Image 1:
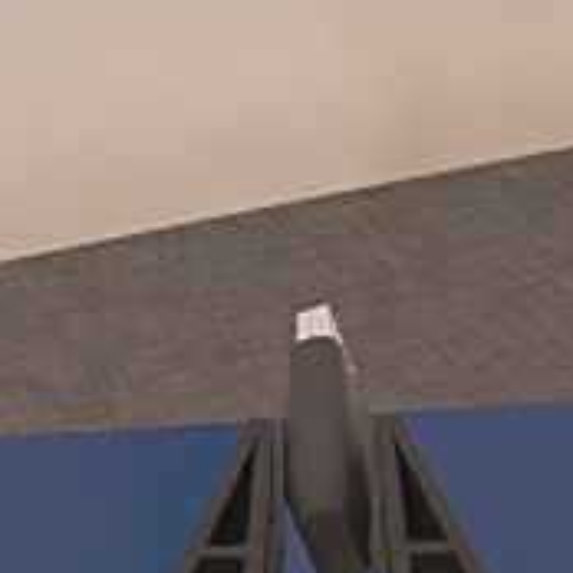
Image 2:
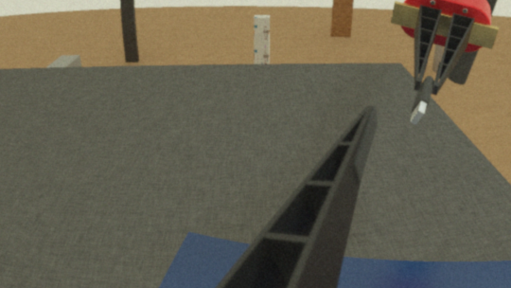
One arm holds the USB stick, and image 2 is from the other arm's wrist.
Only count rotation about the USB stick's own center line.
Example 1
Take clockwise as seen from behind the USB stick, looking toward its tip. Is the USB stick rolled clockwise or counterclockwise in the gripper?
Counterclockwise
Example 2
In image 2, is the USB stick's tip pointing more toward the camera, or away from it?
Toward
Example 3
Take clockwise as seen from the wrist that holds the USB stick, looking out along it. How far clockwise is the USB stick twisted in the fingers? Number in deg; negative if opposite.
-18
